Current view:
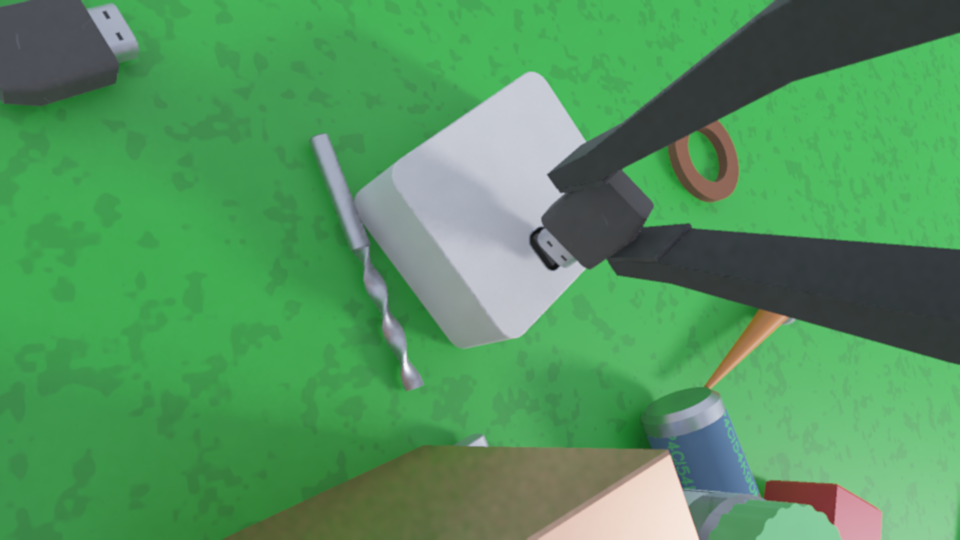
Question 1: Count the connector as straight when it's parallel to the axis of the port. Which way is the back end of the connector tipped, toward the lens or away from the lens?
Away from the lens
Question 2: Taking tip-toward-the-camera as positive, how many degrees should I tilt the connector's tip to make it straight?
-6.3 degrees
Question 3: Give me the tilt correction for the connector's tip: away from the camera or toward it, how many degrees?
Away from the camera, 6.3°
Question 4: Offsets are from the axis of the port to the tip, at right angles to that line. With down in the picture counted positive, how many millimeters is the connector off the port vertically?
1 mm
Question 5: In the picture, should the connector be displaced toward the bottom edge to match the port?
No
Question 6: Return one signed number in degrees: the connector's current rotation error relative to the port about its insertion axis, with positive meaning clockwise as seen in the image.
-3.7
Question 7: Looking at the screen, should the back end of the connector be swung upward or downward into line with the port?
downward
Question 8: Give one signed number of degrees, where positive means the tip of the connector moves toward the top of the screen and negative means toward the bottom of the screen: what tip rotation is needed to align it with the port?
13.2
